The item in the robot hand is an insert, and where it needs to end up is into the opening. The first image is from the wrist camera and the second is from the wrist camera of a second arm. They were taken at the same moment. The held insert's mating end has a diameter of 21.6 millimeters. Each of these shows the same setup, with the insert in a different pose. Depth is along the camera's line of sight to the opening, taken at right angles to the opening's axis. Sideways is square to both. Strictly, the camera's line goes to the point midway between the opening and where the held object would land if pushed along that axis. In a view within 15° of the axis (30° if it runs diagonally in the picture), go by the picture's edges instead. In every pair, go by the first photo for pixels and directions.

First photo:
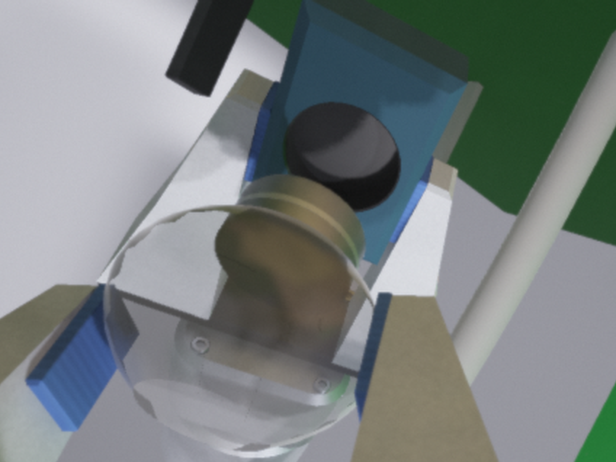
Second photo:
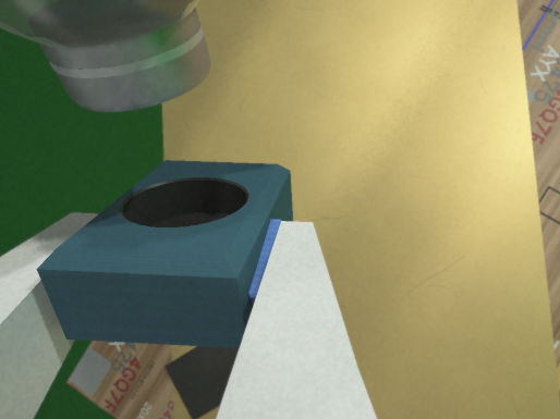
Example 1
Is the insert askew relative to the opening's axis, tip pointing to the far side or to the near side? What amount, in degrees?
Near side, 14.2°

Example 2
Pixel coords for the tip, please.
[305, 224]

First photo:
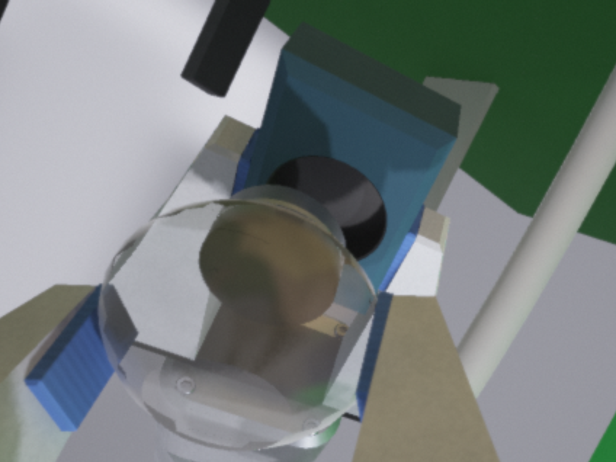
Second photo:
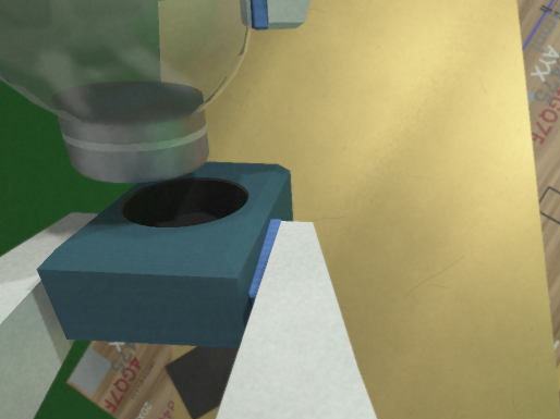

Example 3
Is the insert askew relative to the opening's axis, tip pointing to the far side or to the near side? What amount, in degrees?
Near side, 0.1°

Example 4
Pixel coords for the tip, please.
[283, 238]
